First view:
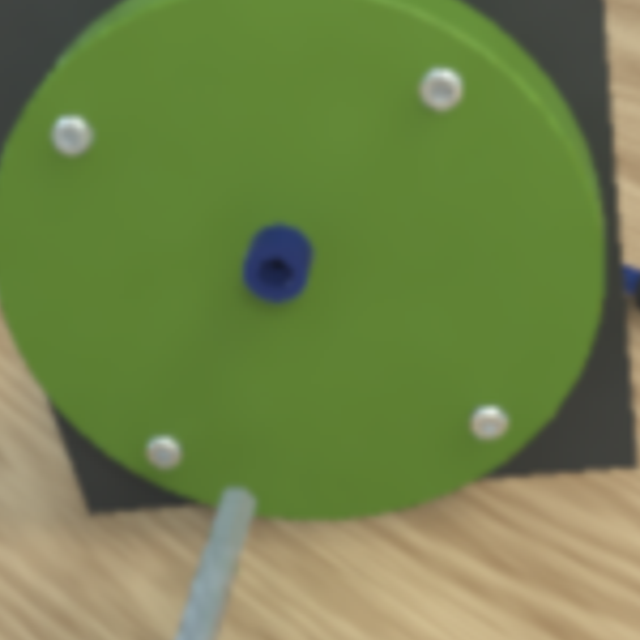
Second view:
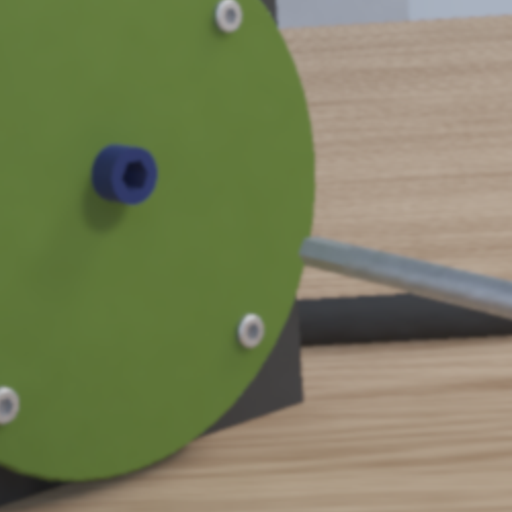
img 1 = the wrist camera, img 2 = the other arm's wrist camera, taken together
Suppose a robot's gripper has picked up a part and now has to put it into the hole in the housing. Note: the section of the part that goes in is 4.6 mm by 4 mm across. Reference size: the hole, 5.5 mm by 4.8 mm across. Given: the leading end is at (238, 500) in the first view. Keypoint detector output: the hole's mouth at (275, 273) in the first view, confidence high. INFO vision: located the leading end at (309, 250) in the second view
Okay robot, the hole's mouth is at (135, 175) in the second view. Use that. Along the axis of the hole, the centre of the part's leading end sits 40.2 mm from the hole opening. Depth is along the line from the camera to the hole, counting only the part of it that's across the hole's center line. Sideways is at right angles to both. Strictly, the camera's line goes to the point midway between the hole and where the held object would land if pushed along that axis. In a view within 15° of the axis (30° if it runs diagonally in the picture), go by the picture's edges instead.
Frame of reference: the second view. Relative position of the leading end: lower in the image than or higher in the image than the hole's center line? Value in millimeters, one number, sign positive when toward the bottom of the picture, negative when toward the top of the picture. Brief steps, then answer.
Leading end at (309, 250), hole at (135, 175)
Gap along the axis ≈ 40.2 mm
Pushed straight in, it lands at (138, 220)
Its miss has a component of 43.2 px toward the bottom of the picture
Scale that way ≈ 6.23 px/mm
Offset = 43.2 / 6.23 = 6.9 mm
Answer: 6.9
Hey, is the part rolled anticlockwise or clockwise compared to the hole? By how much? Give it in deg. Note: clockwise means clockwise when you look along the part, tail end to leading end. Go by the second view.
0°
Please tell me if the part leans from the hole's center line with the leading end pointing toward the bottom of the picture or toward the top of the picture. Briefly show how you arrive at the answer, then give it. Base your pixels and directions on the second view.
Leading end at (309, 250)
30 mm back along its center line: (455, 286)
If it were straight, that would be at (465, 278)
The difference has a component of 8.8 px toward the bottom of the picture
At about 7.62 px/mm, that's 8.8 / 7.62 = 1.2 mm
Its tail end leans asin(1.2 / 30) = 2° that way, so its leading end points toward the top of the picture
Answer: up
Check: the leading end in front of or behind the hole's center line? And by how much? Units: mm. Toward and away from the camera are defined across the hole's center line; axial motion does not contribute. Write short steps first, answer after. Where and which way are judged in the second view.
The second view: leading end at (309, 250), hole at (135, 175)
The first view: leading end at (238, 500), hole at (275, 273)
Let g be the gap along the axis, d the offset away from the second view's camera, and s the offset downward in the second view
s ≈ 6.9 mm
In the second view it looks 26.7 mm out along the axis: 0.62 g + 0.78 d - 0.01 s = 26.7
In the first view it looks 3.1 mm across the axis (right is positive): 0.99 d + 0.14 s = 3.1
Solving: g = 40.5 mm, d = 2.2 mm
Answer: 2.2 mm behind
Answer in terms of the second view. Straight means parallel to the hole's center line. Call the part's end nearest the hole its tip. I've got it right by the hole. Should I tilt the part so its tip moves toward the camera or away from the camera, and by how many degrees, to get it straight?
Tip toward the camera, 3°
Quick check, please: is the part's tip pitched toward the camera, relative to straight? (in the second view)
No
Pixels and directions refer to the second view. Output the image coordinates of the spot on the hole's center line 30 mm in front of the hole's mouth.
(259, 194)
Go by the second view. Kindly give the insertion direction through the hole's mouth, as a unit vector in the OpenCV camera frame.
[-0.65, -0.01, 0.76]
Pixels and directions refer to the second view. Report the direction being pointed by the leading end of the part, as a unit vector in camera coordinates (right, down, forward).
[-0.60, -0.04, 0.80]
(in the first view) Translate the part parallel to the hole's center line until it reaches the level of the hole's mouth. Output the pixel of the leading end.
(285, 317)
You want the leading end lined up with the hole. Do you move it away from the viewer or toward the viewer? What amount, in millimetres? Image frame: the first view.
6.6 mm toward
